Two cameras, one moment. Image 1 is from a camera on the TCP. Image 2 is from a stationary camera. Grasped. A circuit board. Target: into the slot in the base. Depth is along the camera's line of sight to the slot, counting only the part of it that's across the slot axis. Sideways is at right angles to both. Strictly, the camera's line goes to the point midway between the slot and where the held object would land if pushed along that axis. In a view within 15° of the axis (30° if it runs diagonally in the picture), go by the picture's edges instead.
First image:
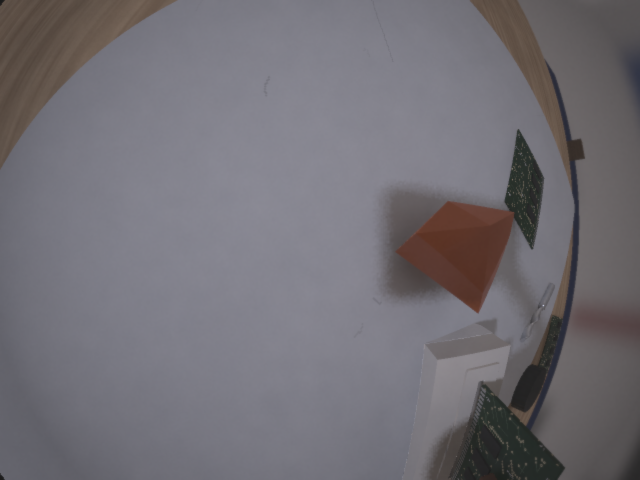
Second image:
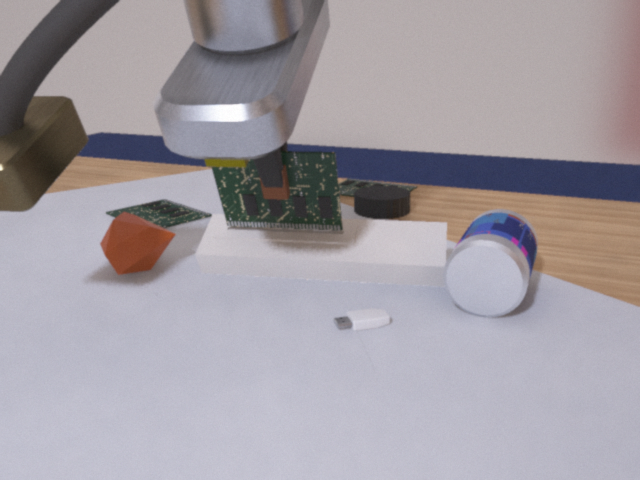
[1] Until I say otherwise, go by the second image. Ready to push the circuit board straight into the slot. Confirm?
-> Yes. It's lined up and straight, so guide it straight in.
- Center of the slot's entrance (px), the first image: (465, 438)
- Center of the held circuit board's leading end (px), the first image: (466, 441)
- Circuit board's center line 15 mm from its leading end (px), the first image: (479, 462)
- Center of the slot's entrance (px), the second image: (284, 230)
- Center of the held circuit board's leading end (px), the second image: (284, 227)
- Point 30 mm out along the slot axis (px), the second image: (277, 189)
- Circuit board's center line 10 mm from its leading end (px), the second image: (281, 214)
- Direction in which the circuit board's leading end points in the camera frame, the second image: [0.10, 0.72, 0.68]
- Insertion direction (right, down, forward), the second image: [0.10, 0.72, 0.68]
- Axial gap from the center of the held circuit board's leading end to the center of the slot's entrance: 1.9 mm
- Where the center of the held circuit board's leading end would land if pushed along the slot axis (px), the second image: (284, 230)
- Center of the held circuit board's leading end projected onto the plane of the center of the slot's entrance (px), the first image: (465, 438)
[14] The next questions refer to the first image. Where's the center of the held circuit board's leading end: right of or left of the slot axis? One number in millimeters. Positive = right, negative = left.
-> 0.0
